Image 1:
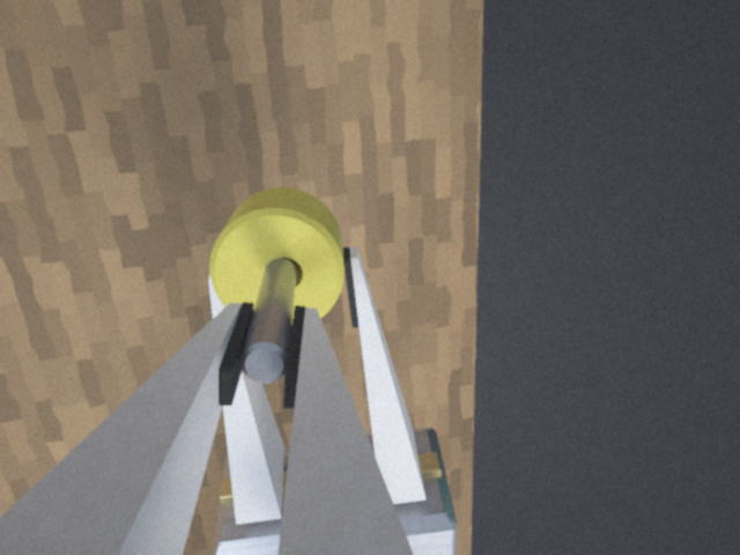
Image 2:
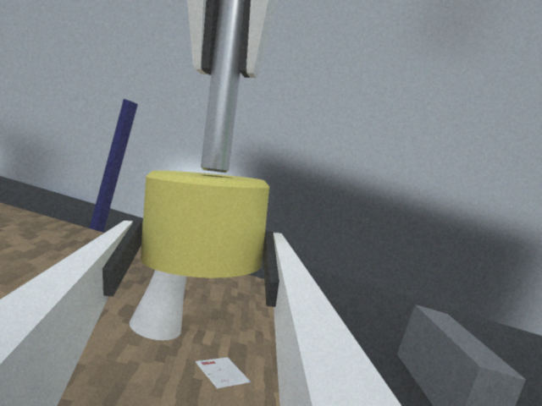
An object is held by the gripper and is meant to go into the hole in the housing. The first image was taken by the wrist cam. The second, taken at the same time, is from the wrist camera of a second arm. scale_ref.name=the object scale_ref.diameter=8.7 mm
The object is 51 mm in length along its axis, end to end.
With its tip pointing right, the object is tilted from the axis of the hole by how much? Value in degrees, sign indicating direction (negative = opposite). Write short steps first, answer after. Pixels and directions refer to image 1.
Tip at [280, 272]
50 mm back along its center line: [264, 361]
If it were straight, that would be at [257, 369]
The difference has a component of 5.1 px right
At about 5.41 px/mm, that's 5.1 / 5.41 = 0.9 mm
Its rear end leans asin(0.9 / 50) = 1° that way, so its tip points left
=> -1

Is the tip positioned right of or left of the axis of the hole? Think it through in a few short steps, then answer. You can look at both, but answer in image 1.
Tip at [280, 272], hole at [285, 274]
Gap along the axis ≈ 1.4 mm
Pushed straight in, it lands at [281, 270]
Its miss has a component of 4.8 px left
Scale that way ≈ 3.68 px/mm
Offset = 4.8 / 3.68 = 1.3 mm
=> left

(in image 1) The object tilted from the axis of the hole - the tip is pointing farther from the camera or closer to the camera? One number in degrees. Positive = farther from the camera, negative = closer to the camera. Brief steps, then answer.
Tip at [280, 272]
50 mm back along its center line: [264, 361]
If it were straight, that would be at [257, 369]
The difference has a component of 9.1 px closer to the camera
At about 4.63 px/mm, that's 9.1 / 4.63 = 2.0 mm
Its rear end leans asin(2.0 / 50) = 2° that way, so its tip points farther from the camera
=> 2

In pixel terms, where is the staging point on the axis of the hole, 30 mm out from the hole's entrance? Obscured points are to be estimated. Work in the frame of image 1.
[274, 323]

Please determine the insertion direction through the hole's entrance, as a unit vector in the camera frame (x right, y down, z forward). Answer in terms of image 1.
[-0.07, -0.37, 0.93]

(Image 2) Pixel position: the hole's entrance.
[217, 176]

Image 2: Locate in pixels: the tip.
[214, 171]

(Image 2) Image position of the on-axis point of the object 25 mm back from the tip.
[223, 89]

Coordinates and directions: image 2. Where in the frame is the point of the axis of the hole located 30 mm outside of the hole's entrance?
[225, 76]

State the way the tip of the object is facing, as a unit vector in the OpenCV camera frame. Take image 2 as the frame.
[-0.12, 0.99, 0.07]

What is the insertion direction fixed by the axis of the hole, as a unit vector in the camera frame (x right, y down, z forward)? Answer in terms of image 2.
[-0.10, 0.99, 0.10]

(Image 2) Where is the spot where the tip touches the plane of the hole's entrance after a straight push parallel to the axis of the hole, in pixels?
[214, 175]
